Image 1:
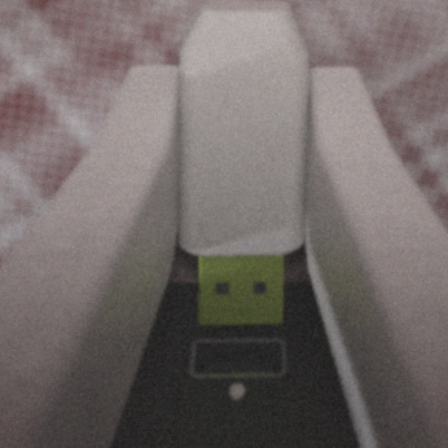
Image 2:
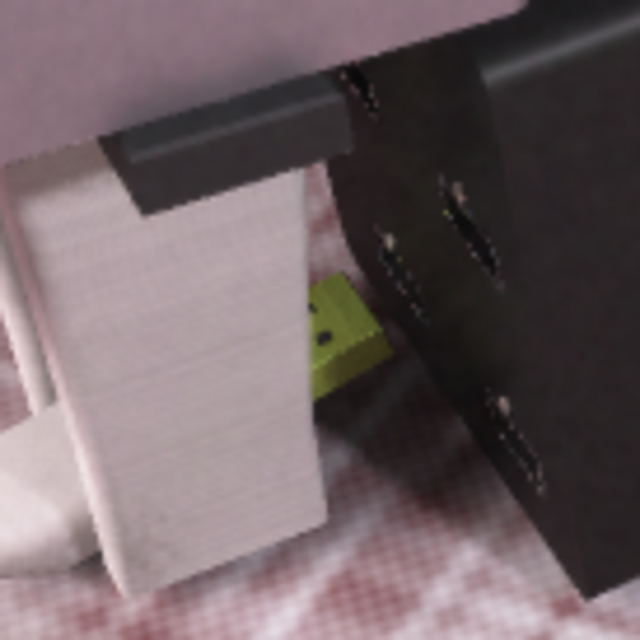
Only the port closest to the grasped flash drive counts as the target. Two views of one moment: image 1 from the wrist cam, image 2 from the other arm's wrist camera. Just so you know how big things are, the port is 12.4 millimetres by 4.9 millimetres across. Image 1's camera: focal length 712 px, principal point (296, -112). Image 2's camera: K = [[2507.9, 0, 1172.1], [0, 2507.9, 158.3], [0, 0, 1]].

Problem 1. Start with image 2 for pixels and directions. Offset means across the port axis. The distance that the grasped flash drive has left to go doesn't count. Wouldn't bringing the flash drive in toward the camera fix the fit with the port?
Yes
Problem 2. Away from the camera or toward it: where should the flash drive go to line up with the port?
Toward it
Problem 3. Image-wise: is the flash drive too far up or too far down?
Too far down
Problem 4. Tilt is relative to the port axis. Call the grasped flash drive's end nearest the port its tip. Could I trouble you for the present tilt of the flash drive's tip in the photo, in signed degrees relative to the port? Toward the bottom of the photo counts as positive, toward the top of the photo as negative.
-8°
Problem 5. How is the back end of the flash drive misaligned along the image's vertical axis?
Tilted down
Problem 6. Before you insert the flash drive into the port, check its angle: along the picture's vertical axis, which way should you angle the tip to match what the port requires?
Down
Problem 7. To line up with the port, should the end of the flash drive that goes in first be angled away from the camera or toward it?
away
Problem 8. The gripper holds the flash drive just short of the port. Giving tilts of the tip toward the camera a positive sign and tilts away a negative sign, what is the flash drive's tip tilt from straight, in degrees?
+6°
